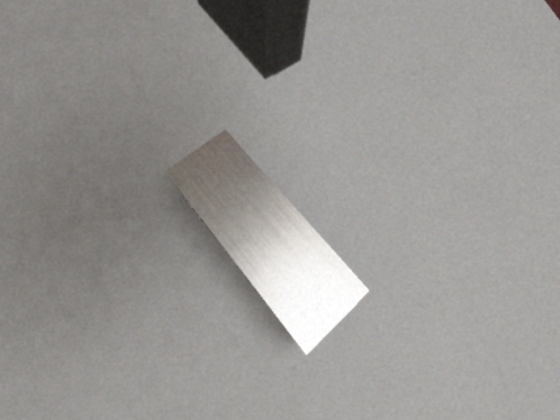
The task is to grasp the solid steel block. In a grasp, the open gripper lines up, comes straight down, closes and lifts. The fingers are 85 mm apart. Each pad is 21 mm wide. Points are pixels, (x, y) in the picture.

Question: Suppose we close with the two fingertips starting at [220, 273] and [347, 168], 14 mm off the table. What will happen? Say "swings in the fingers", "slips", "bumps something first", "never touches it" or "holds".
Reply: holds
